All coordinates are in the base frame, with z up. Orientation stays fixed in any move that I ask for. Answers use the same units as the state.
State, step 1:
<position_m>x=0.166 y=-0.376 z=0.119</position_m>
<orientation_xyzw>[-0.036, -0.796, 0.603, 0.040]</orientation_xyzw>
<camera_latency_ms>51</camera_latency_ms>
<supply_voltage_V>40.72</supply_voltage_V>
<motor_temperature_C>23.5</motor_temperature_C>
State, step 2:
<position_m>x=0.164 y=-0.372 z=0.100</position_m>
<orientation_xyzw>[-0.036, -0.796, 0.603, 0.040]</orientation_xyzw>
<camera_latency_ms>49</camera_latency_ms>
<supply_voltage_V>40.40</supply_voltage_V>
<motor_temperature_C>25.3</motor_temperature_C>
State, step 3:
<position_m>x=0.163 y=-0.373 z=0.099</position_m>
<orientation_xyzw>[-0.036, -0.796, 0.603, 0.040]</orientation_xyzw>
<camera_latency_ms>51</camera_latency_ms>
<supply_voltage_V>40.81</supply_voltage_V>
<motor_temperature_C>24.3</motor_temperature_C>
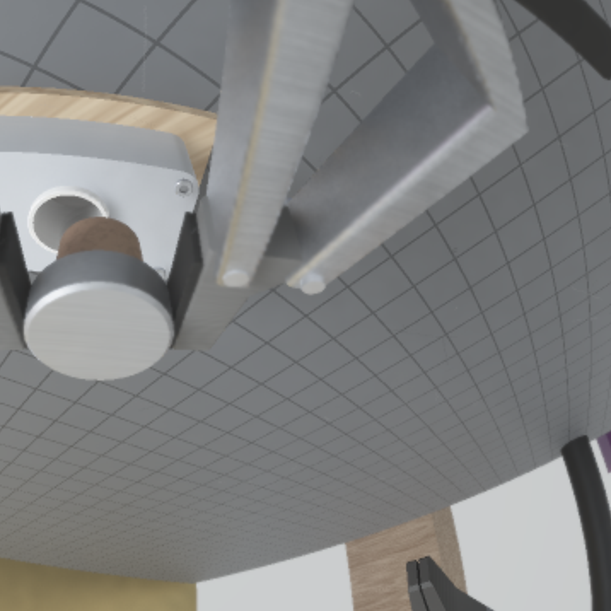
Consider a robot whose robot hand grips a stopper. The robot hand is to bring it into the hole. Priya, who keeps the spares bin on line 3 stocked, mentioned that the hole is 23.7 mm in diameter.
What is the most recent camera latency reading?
51 ms
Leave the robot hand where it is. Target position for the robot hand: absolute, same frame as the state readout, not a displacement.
x=0.163 y=-0.373 z=0.099
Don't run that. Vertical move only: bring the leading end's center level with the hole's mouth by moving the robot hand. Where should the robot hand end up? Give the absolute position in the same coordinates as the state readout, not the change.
x=0.163 y=-0.373 z=0.070
